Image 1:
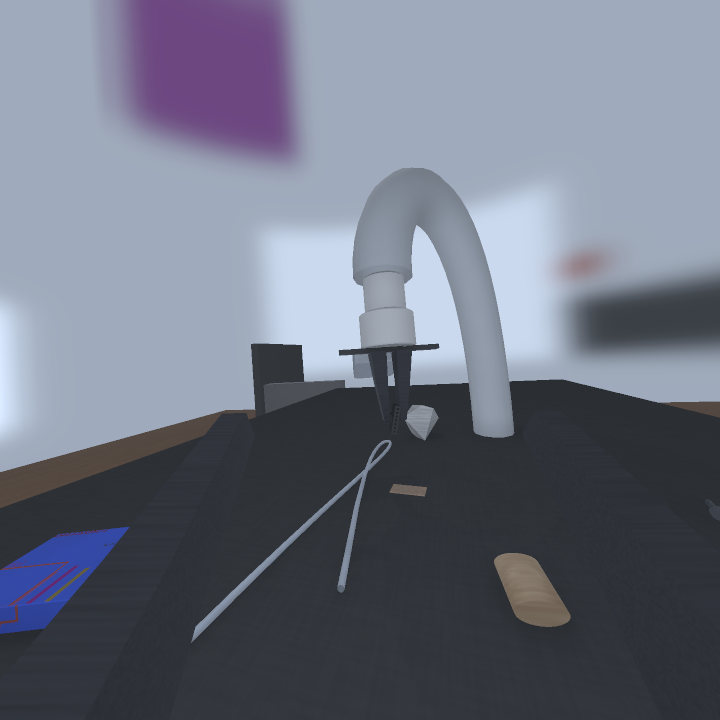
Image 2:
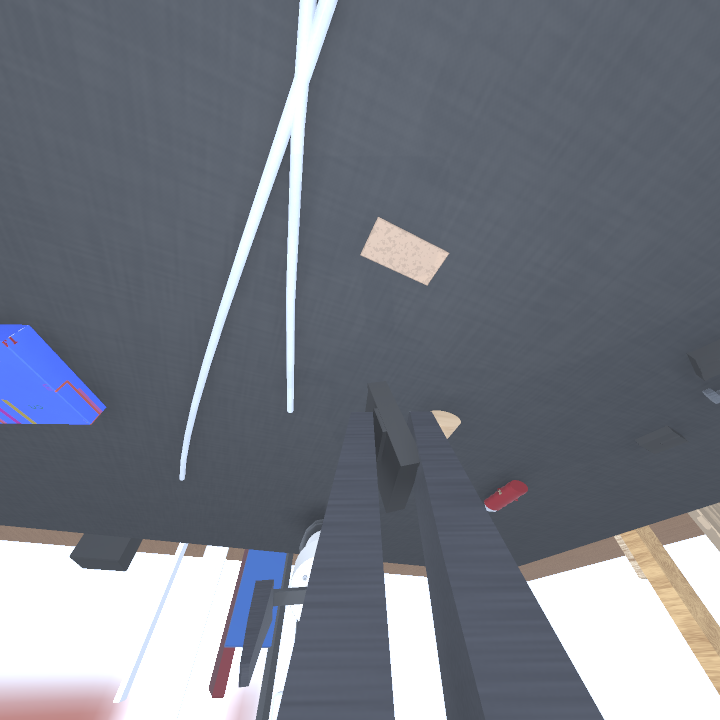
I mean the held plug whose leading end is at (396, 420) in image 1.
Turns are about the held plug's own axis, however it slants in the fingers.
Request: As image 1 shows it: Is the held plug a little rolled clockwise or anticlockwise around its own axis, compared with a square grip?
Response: Clockwise

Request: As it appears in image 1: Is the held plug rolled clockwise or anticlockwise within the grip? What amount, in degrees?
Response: 14 degrees clockwise

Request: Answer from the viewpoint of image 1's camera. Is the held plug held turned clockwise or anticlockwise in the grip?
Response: Clockwise

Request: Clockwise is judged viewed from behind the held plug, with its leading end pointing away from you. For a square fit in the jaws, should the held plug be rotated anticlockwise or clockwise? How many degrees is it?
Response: 14 degrees clockwise
